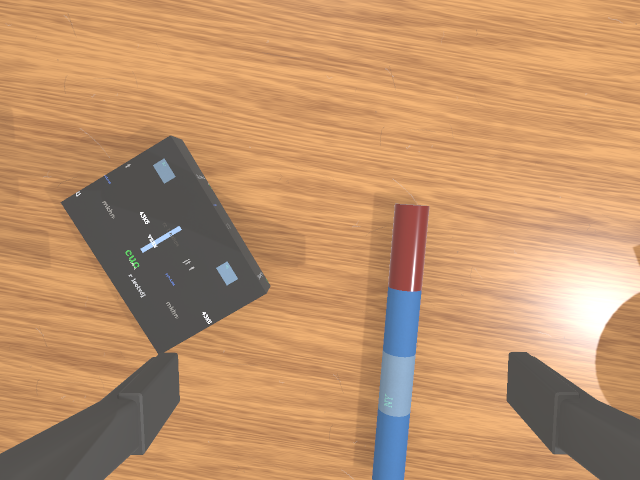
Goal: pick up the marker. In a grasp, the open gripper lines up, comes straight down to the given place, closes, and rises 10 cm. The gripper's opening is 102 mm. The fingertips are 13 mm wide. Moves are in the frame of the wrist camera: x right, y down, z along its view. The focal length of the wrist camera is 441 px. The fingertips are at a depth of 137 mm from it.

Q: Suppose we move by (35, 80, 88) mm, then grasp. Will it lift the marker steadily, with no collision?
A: Yes.

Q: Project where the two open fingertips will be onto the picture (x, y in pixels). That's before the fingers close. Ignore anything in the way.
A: (302, 479) and (502, 479)

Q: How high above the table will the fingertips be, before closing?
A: 7 mm

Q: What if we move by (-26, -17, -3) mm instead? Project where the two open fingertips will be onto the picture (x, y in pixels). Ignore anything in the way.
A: (89, 324) and (424, 323)

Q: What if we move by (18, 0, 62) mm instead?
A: (262, 334) and (488, 334)
